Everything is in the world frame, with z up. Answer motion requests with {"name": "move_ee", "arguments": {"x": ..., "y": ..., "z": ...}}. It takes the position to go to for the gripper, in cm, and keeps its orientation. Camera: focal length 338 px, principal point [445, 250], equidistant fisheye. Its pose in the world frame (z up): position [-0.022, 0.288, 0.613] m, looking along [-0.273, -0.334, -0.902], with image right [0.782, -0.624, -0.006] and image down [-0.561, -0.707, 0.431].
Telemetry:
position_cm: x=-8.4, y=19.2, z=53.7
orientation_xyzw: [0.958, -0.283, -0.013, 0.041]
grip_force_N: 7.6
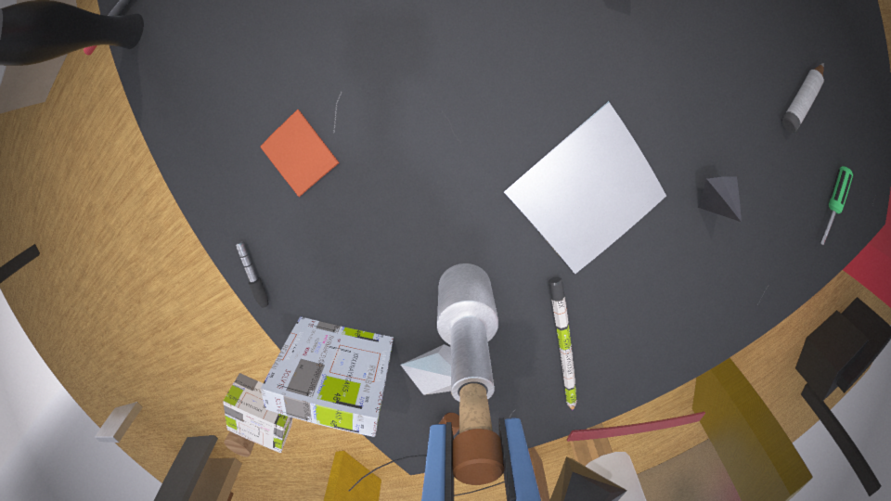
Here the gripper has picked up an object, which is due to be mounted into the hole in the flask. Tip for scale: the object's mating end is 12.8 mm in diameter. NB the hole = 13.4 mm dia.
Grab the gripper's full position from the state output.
x=-8.4, y=19.2, z=53.7
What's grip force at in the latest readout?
7.6 N
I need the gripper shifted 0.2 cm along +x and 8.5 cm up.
{"name": "move_ee", "arguments": {"x": -8.2, "y": 19.2, "z": 62.2}}
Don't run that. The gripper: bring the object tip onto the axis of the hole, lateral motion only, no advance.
{"name": "move_ee", "arguments": {"x": -8.4, "y": 19.2, "z": 53.7}}
